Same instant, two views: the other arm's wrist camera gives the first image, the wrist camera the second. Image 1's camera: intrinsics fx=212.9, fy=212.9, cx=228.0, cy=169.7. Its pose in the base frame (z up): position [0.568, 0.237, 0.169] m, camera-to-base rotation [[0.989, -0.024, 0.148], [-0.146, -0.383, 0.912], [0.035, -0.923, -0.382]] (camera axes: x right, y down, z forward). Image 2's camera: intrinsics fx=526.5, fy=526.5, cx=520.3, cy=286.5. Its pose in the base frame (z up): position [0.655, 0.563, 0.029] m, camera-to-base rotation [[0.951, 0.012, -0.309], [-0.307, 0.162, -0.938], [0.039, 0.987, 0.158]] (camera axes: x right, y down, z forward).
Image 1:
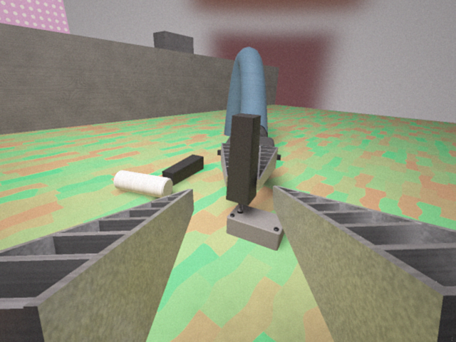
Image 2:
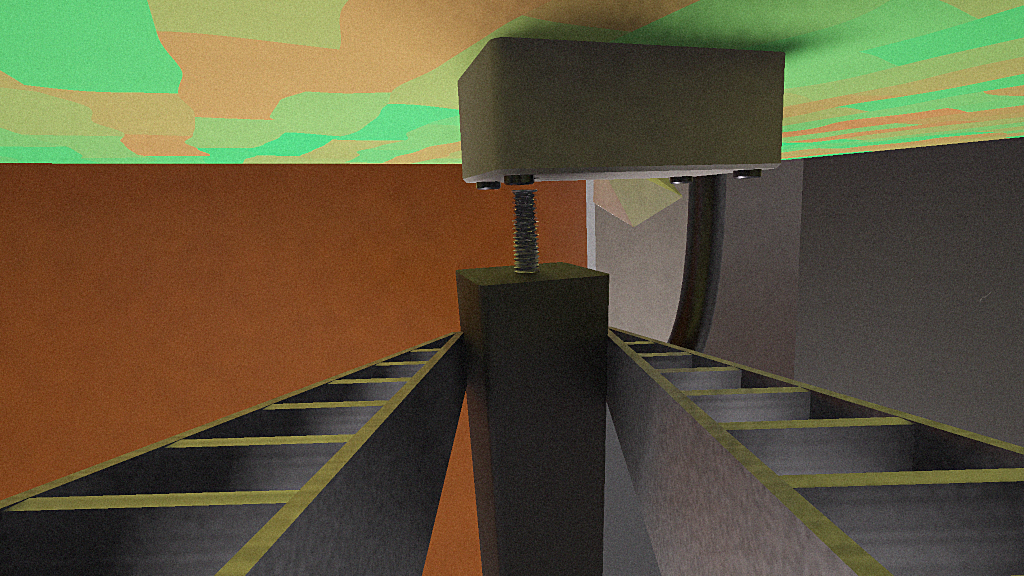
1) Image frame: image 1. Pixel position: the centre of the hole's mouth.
(240, 212)
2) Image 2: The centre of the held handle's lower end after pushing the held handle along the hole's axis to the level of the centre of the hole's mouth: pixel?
(523, 178)
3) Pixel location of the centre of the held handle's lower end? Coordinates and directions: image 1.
(240, 210)
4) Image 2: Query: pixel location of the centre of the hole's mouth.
(523, 178)
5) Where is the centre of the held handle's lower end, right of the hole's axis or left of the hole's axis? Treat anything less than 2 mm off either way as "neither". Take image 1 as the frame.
neither
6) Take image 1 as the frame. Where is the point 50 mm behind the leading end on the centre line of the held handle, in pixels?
(243, 172)
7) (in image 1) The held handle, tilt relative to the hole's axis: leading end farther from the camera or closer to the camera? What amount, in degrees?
0°
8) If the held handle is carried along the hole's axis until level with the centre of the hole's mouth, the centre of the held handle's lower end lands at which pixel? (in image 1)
(240, 212)
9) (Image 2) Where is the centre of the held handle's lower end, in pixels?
(524, 189)
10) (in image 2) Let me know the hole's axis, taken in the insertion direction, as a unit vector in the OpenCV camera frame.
[-0.04, -0.99, -0.16]
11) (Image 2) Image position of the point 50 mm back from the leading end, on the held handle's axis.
(532, 406)
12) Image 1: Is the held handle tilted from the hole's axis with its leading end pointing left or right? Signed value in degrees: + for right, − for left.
0
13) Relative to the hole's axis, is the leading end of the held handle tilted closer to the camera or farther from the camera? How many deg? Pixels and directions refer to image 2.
0°
